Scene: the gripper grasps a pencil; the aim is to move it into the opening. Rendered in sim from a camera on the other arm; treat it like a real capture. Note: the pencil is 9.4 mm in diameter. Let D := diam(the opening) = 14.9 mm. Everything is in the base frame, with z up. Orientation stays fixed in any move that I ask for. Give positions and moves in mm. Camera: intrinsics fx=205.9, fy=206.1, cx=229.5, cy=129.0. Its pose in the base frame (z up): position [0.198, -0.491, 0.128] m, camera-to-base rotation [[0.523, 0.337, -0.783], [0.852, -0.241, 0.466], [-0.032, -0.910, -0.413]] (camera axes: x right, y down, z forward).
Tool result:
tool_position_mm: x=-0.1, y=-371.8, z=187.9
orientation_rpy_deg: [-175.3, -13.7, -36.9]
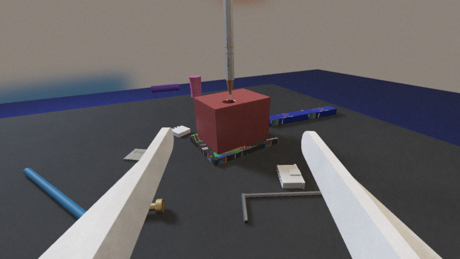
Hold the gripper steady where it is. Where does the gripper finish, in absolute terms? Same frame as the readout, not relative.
x=-0.1, y=-371.8, z=187.9
